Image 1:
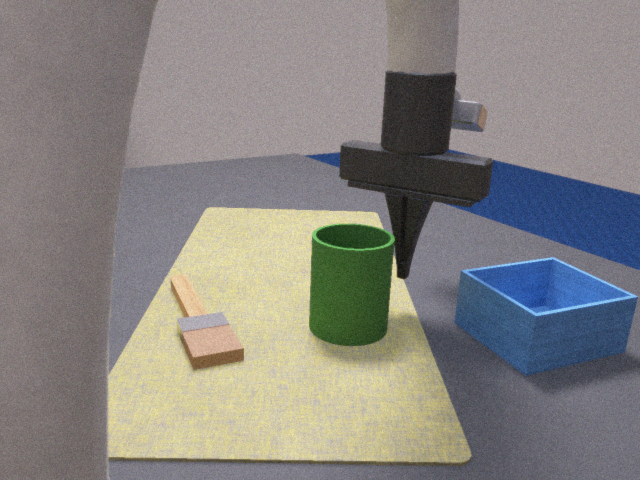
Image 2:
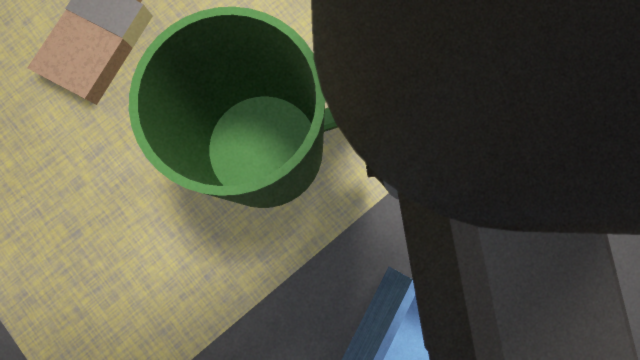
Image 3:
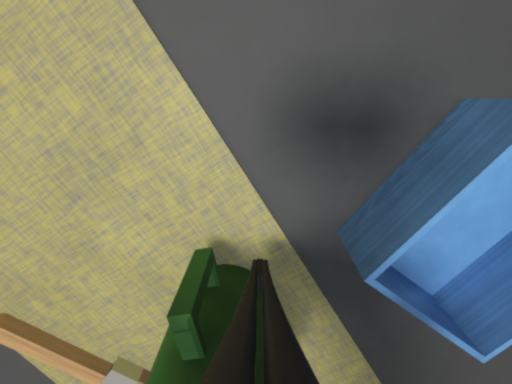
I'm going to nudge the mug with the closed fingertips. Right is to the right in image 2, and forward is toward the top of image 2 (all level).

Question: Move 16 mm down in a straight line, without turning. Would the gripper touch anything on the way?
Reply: No
